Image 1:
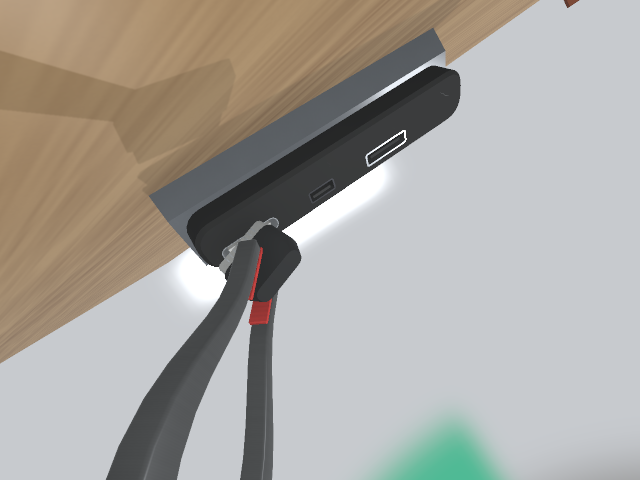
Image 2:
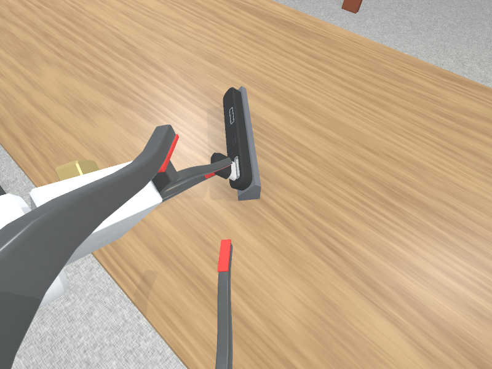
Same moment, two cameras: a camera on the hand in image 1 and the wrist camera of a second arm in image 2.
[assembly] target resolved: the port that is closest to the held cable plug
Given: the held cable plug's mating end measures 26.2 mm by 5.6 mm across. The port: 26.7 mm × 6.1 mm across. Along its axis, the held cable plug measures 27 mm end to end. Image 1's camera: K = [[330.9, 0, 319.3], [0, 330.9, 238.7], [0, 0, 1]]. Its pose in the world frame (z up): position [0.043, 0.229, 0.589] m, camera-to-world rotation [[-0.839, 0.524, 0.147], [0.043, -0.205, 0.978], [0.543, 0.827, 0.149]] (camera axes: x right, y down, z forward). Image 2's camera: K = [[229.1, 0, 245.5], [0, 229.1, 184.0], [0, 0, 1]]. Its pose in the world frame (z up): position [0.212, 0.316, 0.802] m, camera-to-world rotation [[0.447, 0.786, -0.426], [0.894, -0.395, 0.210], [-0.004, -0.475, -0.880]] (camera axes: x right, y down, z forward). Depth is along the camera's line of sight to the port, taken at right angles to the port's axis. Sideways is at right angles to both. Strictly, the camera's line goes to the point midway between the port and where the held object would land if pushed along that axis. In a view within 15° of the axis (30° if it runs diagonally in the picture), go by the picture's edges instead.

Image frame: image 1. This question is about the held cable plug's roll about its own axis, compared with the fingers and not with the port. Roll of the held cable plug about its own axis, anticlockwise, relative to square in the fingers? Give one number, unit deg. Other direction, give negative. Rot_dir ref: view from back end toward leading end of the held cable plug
16

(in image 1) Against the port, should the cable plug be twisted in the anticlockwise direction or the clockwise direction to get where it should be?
clockwise

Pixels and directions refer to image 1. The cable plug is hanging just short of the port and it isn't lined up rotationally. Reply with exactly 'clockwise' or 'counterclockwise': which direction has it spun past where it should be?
counterclockwise

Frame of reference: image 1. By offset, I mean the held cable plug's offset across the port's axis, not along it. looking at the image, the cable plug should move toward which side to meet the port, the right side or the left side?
the right side

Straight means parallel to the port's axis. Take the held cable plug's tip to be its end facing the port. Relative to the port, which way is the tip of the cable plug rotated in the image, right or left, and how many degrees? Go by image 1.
Left, 11 degrees

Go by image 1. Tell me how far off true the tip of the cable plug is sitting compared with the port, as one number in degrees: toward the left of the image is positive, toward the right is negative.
11°

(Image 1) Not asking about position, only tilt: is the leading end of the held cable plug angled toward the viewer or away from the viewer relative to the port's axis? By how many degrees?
away, 1°

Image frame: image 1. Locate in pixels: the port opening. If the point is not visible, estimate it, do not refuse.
(251, 238)

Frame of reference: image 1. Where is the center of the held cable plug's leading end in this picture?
(241, 246)

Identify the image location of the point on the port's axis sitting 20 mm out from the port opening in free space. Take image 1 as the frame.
(272, 265)

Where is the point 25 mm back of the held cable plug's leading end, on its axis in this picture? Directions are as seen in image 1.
(277, 273)

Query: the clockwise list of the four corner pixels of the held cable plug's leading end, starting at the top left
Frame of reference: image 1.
(258, 218), (265, 225), (225, 273), (216, 267)

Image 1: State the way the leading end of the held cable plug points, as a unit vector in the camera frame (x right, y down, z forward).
[-0.67, -0.40, 0.63]

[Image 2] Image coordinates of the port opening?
(236, 167)

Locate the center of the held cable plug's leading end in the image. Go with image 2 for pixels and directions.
(234, 171)

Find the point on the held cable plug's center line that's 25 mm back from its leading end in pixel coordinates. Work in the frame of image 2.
(214, 161)

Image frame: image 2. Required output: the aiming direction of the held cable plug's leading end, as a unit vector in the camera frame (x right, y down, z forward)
[0.80, 0.37, 0.47]

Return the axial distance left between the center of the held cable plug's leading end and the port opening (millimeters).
2.5 mm

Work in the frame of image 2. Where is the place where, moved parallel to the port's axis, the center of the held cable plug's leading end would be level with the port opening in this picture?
(236, 172)

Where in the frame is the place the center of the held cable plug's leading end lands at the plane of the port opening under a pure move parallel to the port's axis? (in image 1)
(239, 242)

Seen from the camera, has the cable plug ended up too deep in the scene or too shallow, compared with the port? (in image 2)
Too shallow

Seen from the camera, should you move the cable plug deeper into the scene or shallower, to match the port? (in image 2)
Deeper

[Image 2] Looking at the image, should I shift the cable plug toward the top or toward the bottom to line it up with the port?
Shift it toward the top of the image.

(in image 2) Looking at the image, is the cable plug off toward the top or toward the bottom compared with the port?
It's off toward the bottom of the image.
